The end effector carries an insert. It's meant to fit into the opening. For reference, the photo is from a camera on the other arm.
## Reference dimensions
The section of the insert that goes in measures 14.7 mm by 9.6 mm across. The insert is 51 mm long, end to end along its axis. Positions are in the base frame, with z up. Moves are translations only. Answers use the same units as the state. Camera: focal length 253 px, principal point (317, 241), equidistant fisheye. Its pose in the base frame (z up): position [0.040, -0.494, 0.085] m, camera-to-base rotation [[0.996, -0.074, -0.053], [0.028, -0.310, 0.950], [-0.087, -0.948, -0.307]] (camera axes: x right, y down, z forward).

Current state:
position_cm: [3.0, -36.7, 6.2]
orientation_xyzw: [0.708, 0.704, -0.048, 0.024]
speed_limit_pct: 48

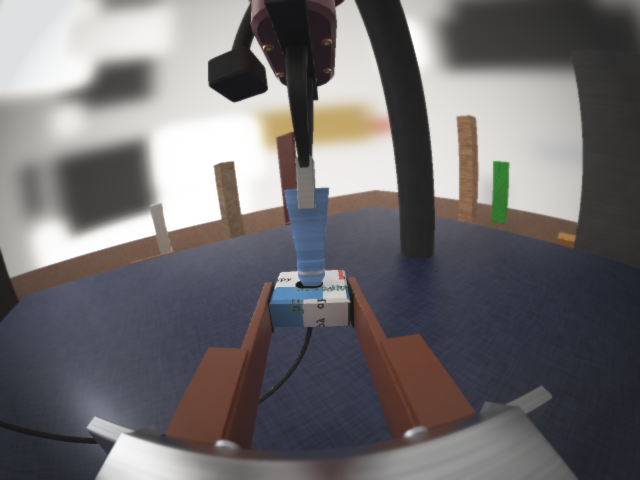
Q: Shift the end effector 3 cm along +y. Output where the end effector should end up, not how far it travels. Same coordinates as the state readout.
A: [3.0, -33.7, 6.2]
